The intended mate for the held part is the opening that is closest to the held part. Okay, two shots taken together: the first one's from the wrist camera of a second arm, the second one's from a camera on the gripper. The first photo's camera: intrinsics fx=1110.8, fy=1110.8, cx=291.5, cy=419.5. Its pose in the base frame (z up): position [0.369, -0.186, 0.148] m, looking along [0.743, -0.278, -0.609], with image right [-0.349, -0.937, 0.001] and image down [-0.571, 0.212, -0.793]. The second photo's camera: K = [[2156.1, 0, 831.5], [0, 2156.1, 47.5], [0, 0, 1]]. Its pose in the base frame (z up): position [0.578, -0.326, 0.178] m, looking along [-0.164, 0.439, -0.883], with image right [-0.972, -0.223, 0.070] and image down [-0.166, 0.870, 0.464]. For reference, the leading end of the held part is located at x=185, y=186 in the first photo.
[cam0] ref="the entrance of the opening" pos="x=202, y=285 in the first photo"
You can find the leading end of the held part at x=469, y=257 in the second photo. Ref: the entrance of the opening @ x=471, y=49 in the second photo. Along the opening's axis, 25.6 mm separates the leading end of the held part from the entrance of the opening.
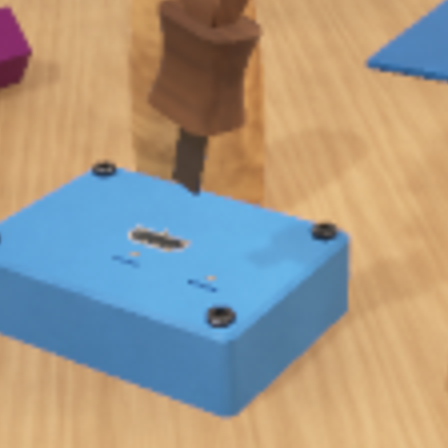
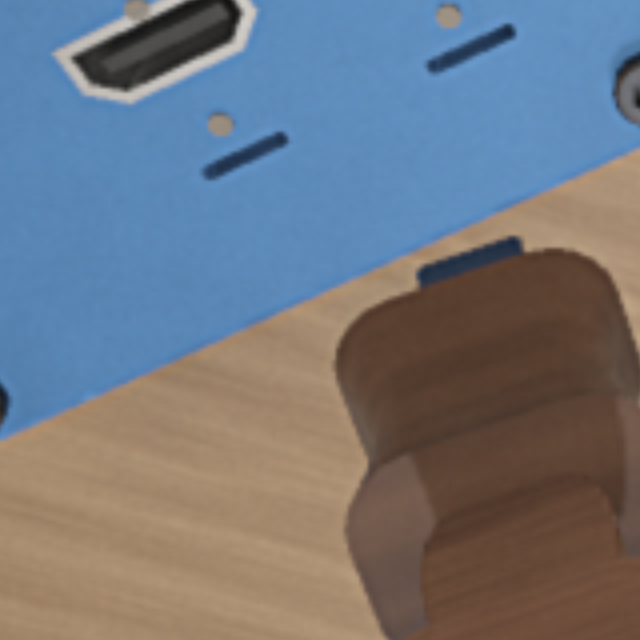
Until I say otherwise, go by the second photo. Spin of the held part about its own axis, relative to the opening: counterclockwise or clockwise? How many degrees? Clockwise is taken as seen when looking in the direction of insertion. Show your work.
Across its tip, its midline runs from x=416, y=274 to x=521, y=239
Matched to the opening, that would run from x=421, y=284 to x=517, y=229
So it's rolled about 13° clockwise
Answer: 13 deg clockwise
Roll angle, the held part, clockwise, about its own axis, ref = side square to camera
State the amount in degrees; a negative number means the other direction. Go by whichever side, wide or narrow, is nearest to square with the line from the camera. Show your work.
Across its tip, its midline runs from x=416, y=274 to x=521, y=239
Square to the camera, that would run from x=415, y=268 to x=523, y=245
So it's rolled about 8° counterclockwise
Answer: -8
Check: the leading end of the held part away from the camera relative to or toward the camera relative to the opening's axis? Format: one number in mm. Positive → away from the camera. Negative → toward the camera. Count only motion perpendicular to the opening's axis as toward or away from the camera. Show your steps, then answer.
The second photo: tip at x=469, y=257, opening at x=471, y=49
The first photo: tip at x=185, y=186, opening at x=202, y=285
Let g be the gap along the axis, d the offset away from the second photo's camera, and s the offset to the right in the second photo
s ≈ 2.3 mm
In the second photo it looks 14.7 mm out along the axis: 0.47 g + 0.88 d - 0.01 s = 14.7
In the first photo it looks 20.5 mm out along the axis: 0.86 g - 0.14 d - 0.49 s = 20.5
Solving: g = 25.6 mm, d = 3.0 mm
Answer: +3.0
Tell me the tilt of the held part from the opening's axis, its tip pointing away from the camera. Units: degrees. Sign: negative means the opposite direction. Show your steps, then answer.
Tip at x=469, y=257
30 mm back along its center line: x=513, y=479
If it were straight, that would be at x=429, y=535
The difference has a component of 58.5 px toward the camera
At about 13.37 px/mm, that's 58.5 / 13.37 = 4.4 mm
Its rear end leans asin(4.4 / 30) = 8° that way, so its tip points away from the camera
Answer: +8
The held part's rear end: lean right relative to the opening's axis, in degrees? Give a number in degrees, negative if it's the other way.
+8
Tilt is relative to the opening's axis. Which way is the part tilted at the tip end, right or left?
Left
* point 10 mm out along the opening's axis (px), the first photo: x=200, y=245
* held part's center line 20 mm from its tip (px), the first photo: x=198, y=97
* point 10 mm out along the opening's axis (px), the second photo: x=461, y=109
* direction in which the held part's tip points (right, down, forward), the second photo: [-0.24, -0.35, 0.91]
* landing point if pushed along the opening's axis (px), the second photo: x=493, y=85
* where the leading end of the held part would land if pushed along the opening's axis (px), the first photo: x=192, y=293
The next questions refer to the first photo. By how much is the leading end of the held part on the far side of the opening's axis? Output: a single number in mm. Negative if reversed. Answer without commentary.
-3.0
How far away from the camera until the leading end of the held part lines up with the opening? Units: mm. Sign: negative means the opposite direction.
+3.0
